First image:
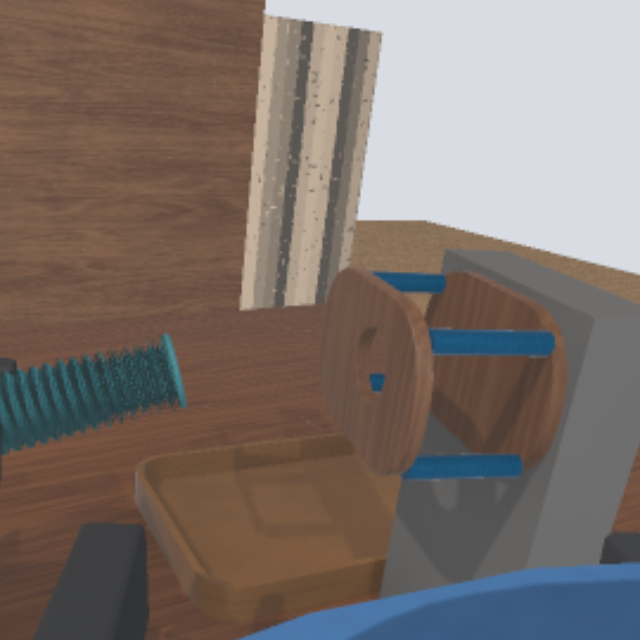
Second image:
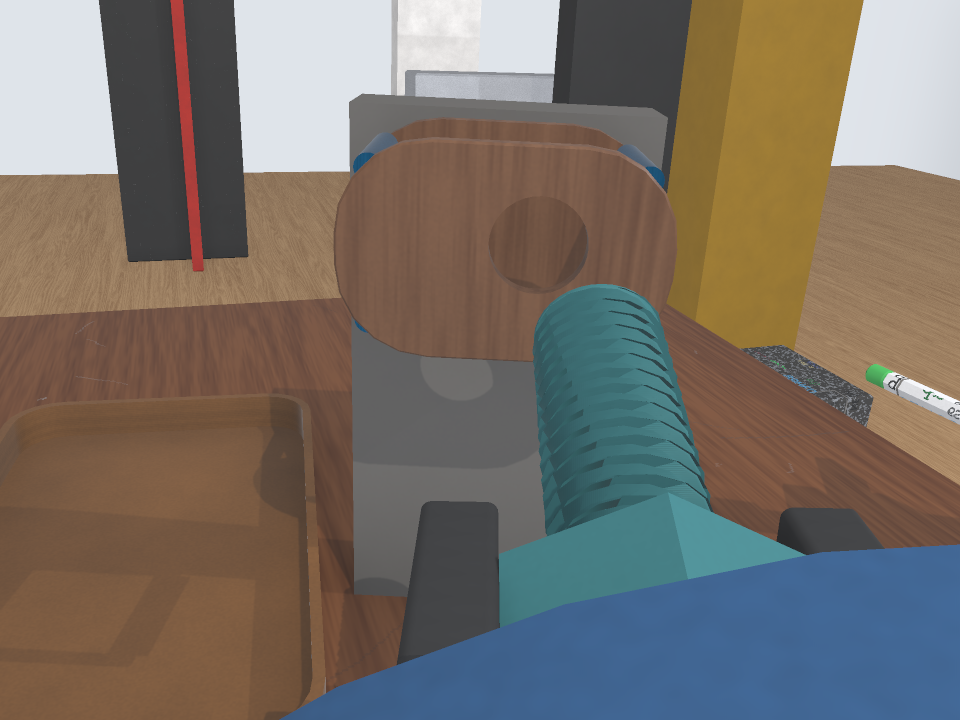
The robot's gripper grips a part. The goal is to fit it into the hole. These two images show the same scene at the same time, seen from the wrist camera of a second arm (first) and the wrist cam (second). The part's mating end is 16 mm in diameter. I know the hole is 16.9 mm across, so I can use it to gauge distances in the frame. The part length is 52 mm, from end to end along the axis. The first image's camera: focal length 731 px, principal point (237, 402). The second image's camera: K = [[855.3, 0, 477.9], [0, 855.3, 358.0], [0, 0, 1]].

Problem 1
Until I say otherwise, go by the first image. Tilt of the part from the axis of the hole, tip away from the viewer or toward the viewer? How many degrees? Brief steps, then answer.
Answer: If it were straight, the part would be seen about 83° from end-on
It's seen about 87° from end-on
Its rear end leans 87 - 83 = 4° away from the viewer, so its tip points toward the viewer
Final answer: Toward, 4 deg

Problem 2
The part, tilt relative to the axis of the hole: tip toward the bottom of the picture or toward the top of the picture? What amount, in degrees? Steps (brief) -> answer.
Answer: Tip at (177, 370)
30 mm back along its center line: (26, 407)
If it were straight, that would be at (20, 369)
The difference has a component of 38.6 px toward the bottom of the picture
At about 5.22 px/mm, that's 38.6 / 5.22 = 7.4 mm
Its rear end leans asin(7.4 / 30) = 14° that way, so its tip points toward the top of the picture
Final answer: Up, 14 deg

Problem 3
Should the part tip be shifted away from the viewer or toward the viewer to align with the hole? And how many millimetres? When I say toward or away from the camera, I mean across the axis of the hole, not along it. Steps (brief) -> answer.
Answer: The first image: tip at (177, 370), hole at (370, 364)
The second image: tip at (596, 335), hole at (538, 246)
Let g be the gap along the axis, d the offset away from the first image's camera, and s the offset downward in the first image
s ≈ 1.6 mm
In the first image it looks 37.4 mm out along the axis: 0.93 g + 0.38 d = 37.4
In the second image it looks 4.8 mm across the axis (right is positive): -1.0 d + 0.1 s = 4.8
Solving: g = 42.1 mm, d = -4.6 mm
Final answer: Away, 4.6 mm
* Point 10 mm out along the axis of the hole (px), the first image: (325, 363)
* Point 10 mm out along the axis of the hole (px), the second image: (541, 262)
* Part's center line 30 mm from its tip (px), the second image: (628, 519)
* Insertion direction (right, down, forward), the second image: [0.01, -0.38, 0.93]
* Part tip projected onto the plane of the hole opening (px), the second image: (567, 246)
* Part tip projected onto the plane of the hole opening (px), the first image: (378, 371)

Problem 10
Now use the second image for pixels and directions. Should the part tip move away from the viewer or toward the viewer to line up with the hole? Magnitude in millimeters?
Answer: Toward, 1.5 mm

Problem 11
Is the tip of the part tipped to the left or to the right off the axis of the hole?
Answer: Right

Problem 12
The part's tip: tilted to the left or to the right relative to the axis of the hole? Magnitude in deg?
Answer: Right, 4 deg

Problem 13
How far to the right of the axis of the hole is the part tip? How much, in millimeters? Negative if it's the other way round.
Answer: 4.7

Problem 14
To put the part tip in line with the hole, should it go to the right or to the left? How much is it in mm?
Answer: Left, 4.7 mm
